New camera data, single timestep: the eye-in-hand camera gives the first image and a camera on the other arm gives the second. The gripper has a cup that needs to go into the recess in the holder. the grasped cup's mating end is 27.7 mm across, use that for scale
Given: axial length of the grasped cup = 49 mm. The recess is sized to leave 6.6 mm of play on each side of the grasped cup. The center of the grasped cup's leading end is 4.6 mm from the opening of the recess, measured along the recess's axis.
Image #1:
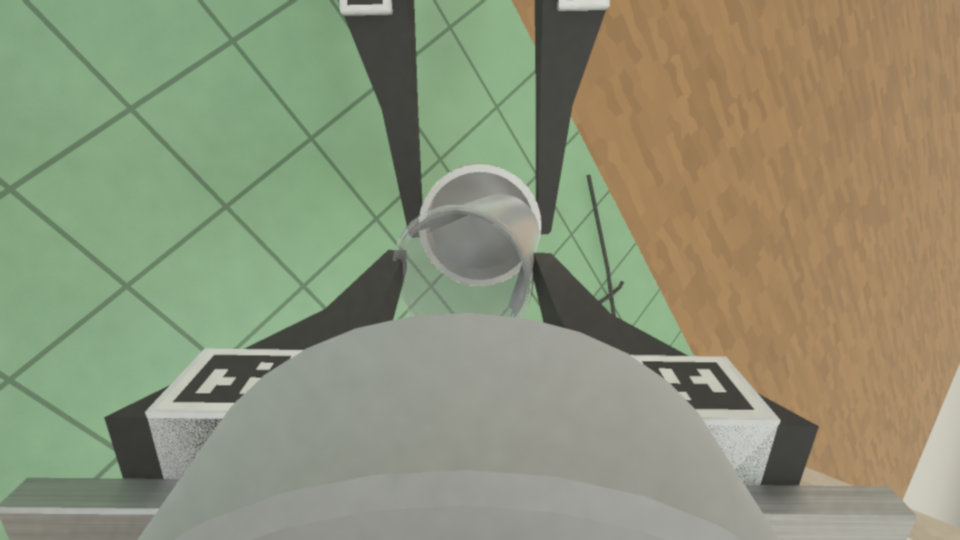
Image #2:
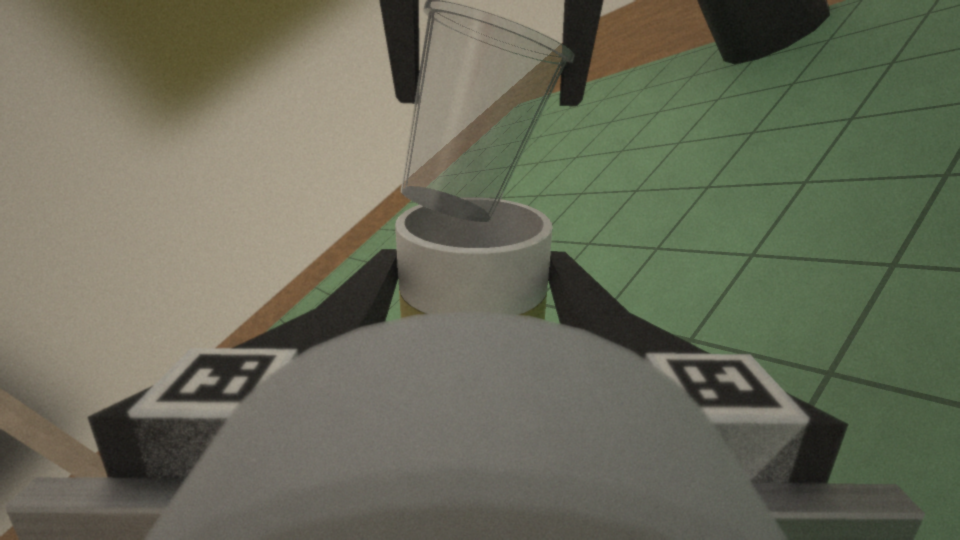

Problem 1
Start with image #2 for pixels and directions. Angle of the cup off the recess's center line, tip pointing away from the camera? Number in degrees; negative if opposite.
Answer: -7

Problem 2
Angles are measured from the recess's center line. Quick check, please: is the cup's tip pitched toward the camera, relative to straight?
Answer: Yes

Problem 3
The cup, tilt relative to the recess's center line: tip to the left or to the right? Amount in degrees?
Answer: Left, 17°

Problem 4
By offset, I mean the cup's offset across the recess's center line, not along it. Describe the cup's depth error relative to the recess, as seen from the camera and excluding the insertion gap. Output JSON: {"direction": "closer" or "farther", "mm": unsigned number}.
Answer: {"direction": "farther", "mm": 1.4}

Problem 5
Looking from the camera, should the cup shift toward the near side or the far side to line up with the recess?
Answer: Near side

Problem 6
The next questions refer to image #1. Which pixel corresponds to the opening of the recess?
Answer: [479, 227]

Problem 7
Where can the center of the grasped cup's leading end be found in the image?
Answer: [502, 231]

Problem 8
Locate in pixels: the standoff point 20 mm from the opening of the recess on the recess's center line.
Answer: [480, 235]

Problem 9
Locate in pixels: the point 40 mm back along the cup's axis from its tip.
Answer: [469, 267]

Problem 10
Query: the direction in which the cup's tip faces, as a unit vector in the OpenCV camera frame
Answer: [0.29, -0.34, 0.90]

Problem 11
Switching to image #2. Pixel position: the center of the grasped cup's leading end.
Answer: [446, 204]

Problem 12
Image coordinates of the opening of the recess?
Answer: [474, 220]

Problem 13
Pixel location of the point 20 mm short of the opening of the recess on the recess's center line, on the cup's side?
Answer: [475, 153]

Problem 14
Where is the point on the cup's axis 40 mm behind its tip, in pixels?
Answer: [489, 65]

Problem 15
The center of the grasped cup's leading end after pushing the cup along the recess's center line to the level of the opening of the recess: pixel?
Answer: [446, 219]

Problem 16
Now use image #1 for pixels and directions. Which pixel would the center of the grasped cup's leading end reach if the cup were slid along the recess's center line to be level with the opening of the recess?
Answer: [501, 229]

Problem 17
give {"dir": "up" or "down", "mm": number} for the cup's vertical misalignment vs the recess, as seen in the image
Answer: {"dir": "down", "mm": 0.9}

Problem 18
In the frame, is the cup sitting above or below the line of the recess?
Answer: Below
